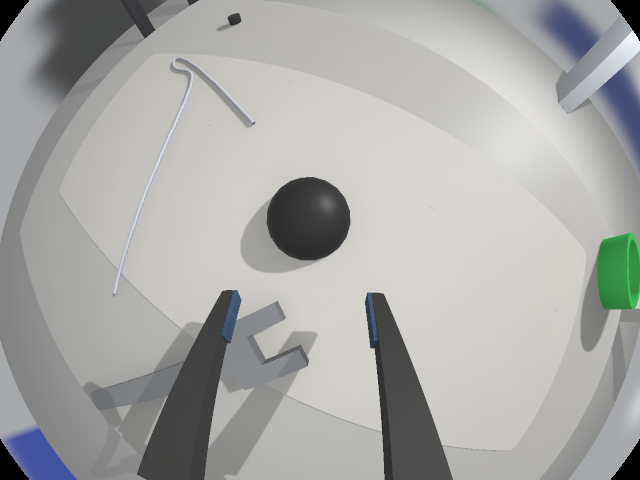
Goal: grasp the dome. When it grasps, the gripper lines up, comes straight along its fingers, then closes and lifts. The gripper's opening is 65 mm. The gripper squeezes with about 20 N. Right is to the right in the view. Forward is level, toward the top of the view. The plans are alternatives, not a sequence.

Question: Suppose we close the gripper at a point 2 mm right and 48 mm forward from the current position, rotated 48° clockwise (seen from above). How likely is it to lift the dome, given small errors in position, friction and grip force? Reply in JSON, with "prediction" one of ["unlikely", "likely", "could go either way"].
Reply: {"prediction": "unlikely"}

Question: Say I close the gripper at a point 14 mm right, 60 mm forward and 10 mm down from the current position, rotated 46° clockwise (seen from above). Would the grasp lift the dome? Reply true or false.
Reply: false

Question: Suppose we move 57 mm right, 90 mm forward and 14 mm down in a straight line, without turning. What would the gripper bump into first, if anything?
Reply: The dome
